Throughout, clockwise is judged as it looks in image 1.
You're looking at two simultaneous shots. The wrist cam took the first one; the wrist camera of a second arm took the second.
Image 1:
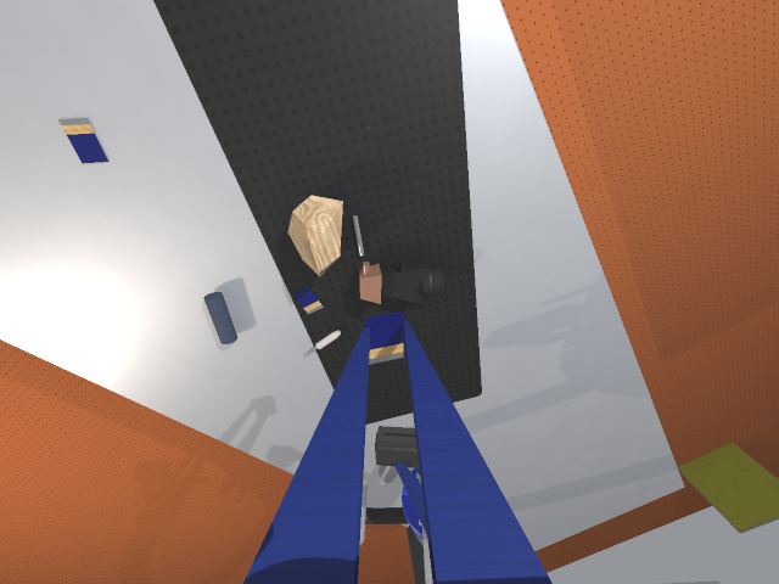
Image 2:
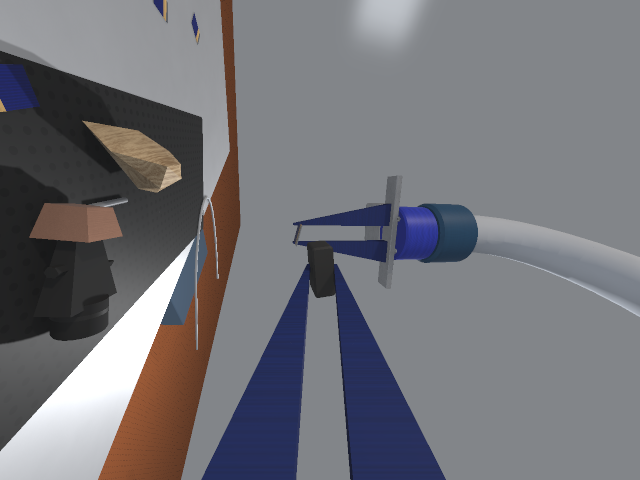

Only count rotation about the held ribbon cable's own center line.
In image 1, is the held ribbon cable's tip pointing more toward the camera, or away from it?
away
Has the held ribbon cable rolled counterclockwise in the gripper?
yes
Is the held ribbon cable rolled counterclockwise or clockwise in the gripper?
counterclockwise
